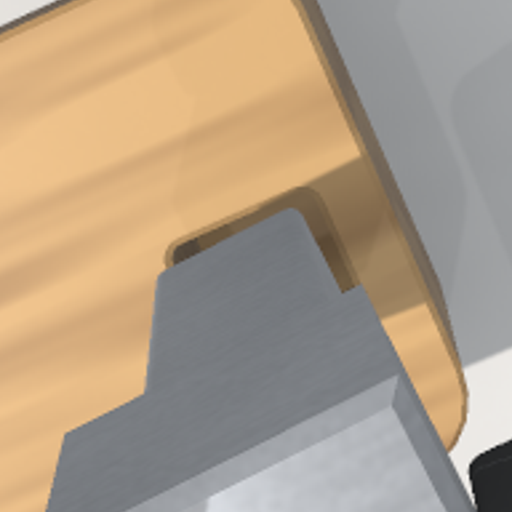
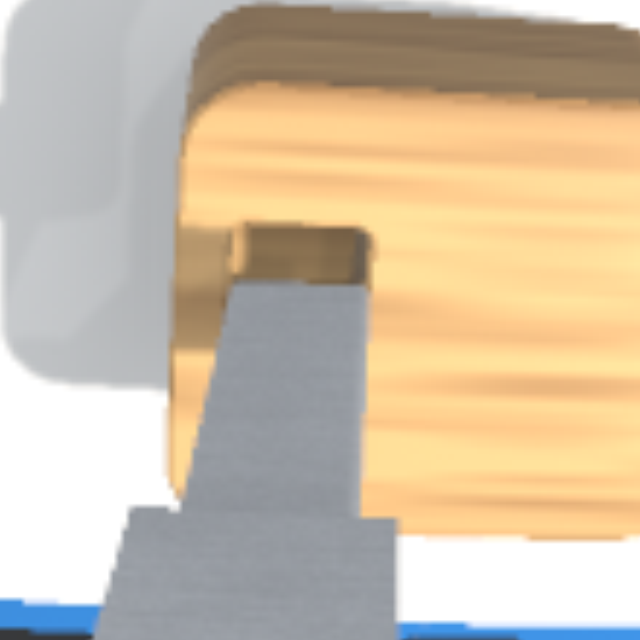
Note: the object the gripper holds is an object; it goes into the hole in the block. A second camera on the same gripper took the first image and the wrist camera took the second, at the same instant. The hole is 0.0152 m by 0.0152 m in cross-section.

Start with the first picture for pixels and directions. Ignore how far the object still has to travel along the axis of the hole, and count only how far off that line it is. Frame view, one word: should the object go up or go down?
down
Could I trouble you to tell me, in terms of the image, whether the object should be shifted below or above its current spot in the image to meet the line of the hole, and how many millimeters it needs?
Below, 1 mm
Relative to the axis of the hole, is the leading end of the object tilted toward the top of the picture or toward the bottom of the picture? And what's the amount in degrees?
down, 1°
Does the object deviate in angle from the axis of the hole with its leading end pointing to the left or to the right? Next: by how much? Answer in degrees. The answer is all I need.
left, 4°
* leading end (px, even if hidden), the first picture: (260, 309)
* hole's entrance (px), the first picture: (271, 290)
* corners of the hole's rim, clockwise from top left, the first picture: (166, 251), (310, 188), (373, 329), (233, 389)
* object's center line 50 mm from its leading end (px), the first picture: (286, 485)
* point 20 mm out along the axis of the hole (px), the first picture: (264, 346)
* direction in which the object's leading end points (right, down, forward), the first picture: [-0.11, -0.31, 0.94]
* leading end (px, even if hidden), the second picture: (299, 343)
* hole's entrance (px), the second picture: (297, 290)
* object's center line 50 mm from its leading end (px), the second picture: (264, 604)
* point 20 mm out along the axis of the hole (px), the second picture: (300, 369)
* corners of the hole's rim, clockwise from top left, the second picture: (233, 223), (370, 231), (359, 354), (225, 347)
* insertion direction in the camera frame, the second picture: [0.02, -0.27, 0.96]
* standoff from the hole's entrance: 11 mm
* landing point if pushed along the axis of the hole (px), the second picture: (297, 300)
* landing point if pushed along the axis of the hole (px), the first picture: (264, 280)
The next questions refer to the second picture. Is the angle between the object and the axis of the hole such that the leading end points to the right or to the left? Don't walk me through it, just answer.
right
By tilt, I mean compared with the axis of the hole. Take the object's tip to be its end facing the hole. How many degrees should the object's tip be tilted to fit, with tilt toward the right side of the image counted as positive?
-4°
